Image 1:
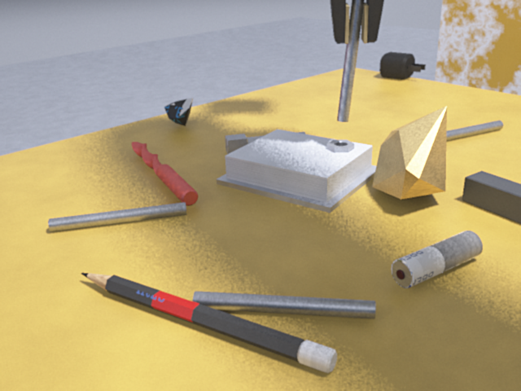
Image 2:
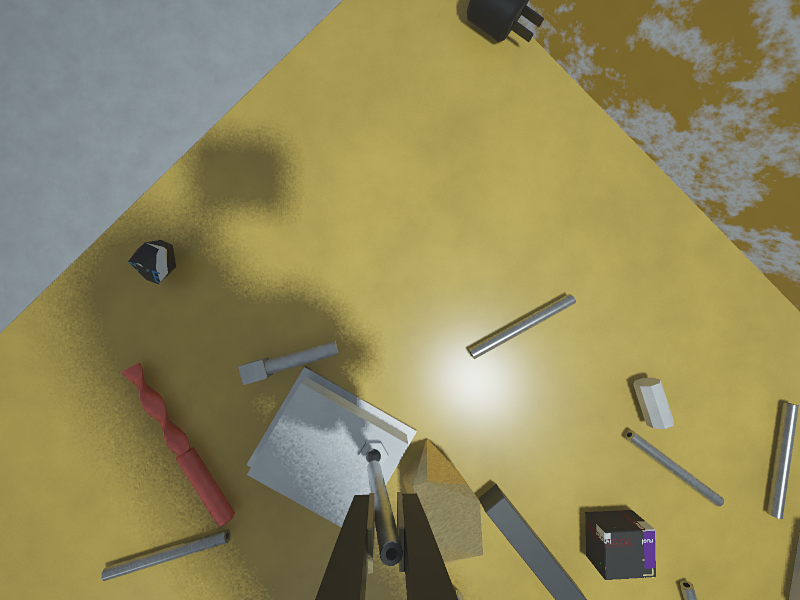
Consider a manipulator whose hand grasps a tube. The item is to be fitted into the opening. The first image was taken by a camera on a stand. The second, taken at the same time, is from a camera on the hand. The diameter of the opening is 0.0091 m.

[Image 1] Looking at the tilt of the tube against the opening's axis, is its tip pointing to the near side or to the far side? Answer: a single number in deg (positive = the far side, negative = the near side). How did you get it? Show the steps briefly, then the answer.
If it were straight, the tube would be seen about 73° from end-on
It's seen about 80° from end-on
Its rear end leans 80 - 73 = 7° to the far side, so its tip points to the near side
Answer: -7

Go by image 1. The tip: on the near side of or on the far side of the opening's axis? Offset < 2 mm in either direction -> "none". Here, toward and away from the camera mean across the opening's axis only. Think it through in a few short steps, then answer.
Image 1: tip at (342, 121), opening at (340, 143)
Image 2: tip at (373, 467), opening at (373, 456)
Let g be the gap along the axis, d the offset away from image 1's camera, and s the offset to the right in image 1
s ≈ 0.8 mm
In image 1 it looks 15.3 mm out along the axis: 0.94 g + 0.33 d = 15.3
In image 2 it looks 5.9 mm out along the axis: 0.42 g - 0.91 d - 0.01 s = 5.9
Solving: g = 16.0 mm, d = 0.9 mm
Answer: none

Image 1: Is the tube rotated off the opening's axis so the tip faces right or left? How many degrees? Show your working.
Tip at (342, 121)
50 mm back along its center line: (352, 45)
If it were straight, that would be at (344, 45)
The difference has a component of 7.7 px right
At about 1.57 px/mm, that's 7.7 / 1.57 = 4.9 mm
Its rear end leans asin(4.9 / 50) = 6° that way, so its tip points left
Answer: 6° left
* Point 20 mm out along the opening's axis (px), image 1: (341, 115)
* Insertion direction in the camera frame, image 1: [0.04, 0.91, 0.42]
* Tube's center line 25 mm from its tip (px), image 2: (377, 485)
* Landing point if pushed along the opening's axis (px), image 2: (374, 455)
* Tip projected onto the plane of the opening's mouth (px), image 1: (342, 143)

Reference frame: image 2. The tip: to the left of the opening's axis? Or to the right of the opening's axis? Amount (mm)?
0.8 mm right

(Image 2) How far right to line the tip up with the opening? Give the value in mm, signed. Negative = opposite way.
-0.8

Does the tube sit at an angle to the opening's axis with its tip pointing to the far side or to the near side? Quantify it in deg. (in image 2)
7° to the far side
